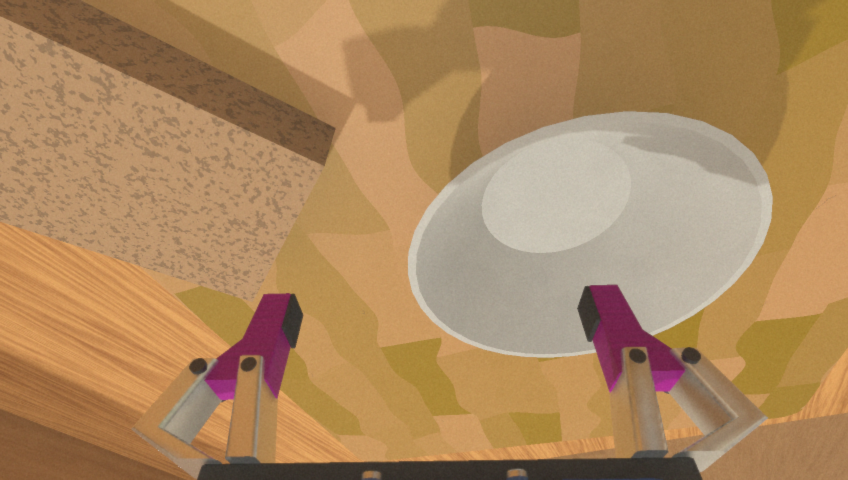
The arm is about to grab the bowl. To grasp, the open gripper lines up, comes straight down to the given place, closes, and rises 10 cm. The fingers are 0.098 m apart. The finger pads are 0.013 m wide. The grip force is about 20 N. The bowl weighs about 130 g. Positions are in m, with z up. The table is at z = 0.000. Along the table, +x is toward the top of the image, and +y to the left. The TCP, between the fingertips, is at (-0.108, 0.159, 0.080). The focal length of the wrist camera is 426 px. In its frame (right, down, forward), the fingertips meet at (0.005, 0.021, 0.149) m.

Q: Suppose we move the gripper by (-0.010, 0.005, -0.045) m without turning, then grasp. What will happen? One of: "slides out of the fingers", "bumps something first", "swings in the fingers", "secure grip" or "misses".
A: swings in the fingers
